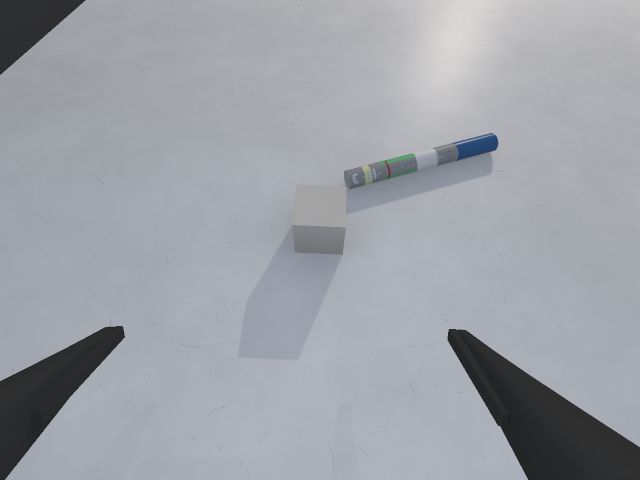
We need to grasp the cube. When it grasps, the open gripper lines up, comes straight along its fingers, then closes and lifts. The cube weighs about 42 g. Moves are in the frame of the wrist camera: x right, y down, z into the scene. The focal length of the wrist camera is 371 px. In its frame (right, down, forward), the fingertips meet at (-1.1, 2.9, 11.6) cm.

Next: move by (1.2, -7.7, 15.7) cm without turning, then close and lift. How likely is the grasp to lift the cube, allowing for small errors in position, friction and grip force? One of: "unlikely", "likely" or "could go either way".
unlikely

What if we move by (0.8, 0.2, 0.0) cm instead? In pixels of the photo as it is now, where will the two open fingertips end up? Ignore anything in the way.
(151, 339) and (473, 341)

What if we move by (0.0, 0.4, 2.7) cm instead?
(161, 323) and (423, 325)
